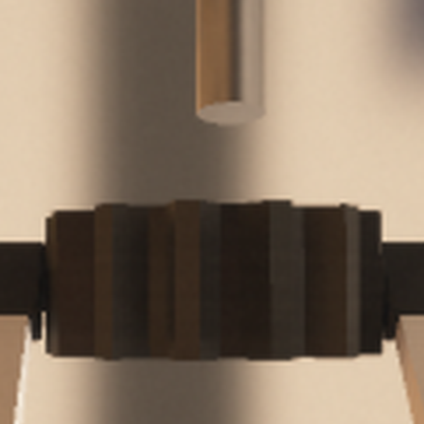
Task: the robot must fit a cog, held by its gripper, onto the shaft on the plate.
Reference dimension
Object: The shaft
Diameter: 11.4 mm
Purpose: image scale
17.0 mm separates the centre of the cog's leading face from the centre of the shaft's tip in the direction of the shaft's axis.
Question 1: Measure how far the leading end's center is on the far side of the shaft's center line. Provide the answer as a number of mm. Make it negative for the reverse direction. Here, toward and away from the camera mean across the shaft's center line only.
2.3

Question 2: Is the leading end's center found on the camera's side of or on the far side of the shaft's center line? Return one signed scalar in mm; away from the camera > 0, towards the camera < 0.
2.3

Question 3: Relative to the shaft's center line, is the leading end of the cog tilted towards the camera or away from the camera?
towards

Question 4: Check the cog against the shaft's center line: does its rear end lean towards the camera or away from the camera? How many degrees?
away, 7°

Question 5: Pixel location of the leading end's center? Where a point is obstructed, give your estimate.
(211, 217)

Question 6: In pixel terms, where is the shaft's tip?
(231, 113)

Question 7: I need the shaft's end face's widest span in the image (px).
69 px

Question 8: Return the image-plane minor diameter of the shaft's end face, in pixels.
22 px

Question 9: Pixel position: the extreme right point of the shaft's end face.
(265, 112)

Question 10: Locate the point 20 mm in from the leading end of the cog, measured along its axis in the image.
(212, 338)

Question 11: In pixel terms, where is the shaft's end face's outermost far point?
(231, 124)

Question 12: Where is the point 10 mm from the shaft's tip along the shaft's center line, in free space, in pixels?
(231, 172)

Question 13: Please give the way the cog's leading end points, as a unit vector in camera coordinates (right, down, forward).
[0.00, -1.00, 0.02]

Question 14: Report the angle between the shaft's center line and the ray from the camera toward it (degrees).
72°

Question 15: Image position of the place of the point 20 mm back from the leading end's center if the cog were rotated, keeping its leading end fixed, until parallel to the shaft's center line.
(212, 337)

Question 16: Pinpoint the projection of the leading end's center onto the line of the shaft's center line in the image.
(232, 214)

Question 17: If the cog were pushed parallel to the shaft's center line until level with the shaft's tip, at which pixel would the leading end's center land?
(211, 118)
